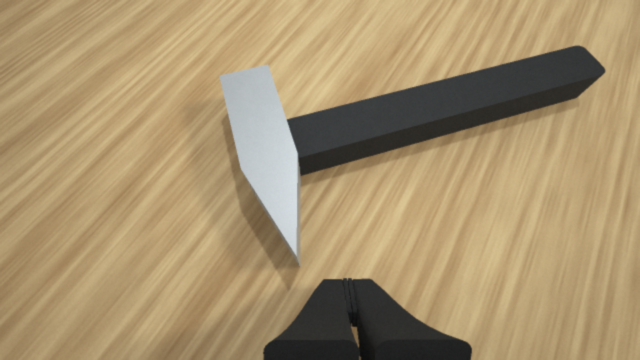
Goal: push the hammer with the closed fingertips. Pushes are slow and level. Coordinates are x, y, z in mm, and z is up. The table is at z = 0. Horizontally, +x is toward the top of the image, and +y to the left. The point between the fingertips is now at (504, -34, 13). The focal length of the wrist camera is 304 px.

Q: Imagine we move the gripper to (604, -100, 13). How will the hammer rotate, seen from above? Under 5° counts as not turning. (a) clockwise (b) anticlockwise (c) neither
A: b

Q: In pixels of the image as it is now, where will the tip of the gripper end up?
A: (469, 76)

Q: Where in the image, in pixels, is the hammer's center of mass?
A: (286, 141)

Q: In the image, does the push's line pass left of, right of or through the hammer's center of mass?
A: Right of it
